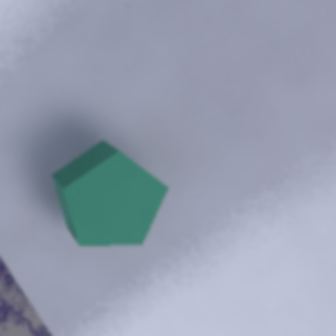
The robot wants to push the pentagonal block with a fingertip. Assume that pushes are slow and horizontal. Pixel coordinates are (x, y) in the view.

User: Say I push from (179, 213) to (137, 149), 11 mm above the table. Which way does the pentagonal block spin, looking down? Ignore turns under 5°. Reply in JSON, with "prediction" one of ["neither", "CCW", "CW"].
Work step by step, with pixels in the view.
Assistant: In the view, it goes mostly up.
The center of mass is at (106, 196).
The push's line passes right of the center of mass.
Pushing up, right of the center of mass, turns it counterclockwise.
Answer: {"prediction": "CCW"}
